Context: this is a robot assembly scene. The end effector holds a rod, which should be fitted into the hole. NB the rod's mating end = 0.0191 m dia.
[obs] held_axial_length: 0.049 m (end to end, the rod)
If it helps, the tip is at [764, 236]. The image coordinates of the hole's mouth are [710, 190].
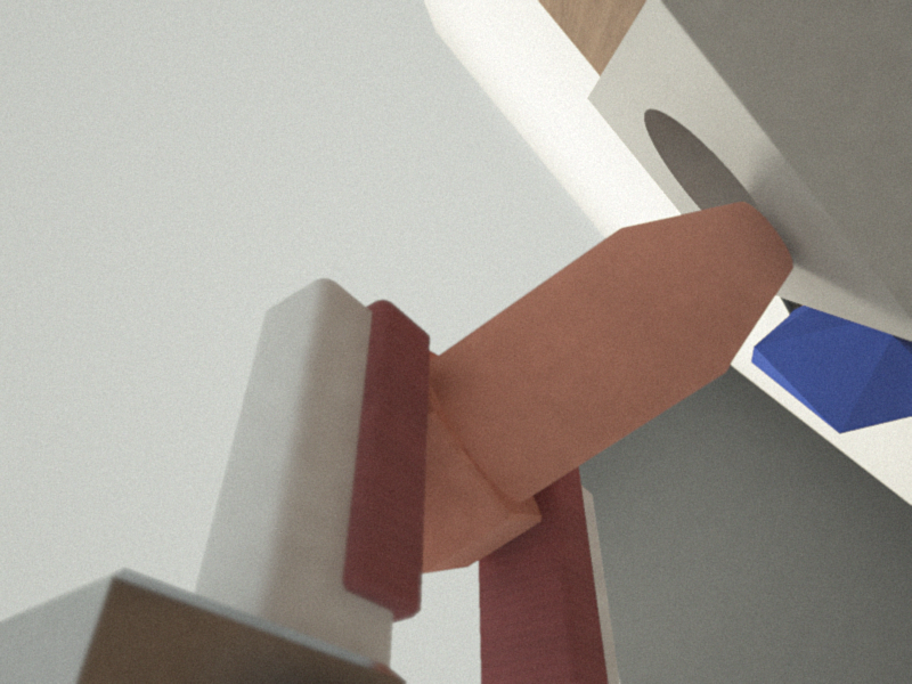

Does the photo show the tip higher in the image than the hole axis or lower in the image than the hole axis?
Lower

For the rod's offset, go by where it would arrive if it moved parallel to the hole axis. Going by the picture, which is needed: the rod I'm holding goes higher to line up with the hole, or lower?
higher

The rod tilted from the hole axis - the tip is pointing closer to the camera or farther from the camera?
Farther

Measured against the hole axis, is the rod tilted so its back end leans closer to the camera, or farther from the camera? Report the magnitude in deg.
Closer, 2°

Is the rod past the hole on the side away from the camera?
No

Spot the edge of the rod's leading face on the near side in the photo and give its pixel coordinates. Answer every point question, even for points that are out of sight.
[776, 230]

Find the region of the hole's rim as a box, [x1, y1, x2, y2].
[644, 108, 784, 268]

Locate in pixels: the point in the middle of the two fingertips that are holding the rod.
[455, 409]

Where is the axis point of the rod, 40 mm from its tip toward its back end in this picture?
[459, 441]

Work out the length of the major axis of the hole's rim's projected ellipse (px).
207 px

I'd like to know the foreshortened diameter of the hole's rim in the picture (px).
48 px

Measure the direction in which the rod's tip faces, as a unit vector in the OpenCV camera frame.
[0.81, -0.57, -0.17]

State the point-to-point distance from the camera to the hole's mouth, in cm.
8.7 cm

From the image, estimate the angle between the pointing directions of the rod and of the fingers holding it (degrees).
72°

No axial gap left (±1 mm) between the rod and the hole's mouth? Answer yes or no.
Yes

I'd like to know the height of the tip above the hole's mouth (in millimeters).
1 mm

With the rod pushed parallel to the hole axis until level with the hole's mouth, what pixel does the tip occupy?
[769, 233]
